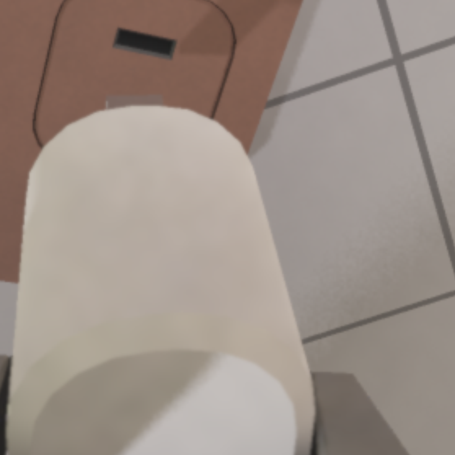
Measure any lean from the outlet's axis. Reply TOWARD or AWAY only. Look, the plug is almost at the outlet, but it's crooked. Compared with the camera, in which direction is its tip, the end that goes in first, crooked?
AWAY
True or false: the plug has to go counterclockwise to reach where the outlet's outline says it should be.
False.
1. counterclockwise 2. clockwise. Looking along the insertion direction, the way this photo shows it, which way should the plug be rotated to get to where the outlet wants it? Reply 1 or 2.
2
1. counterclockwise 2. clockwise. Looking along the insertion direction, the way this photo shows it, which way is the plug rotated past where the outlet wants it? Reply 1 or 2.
1
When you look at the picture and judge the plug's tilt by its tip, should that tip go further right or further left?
The tip should go further right.
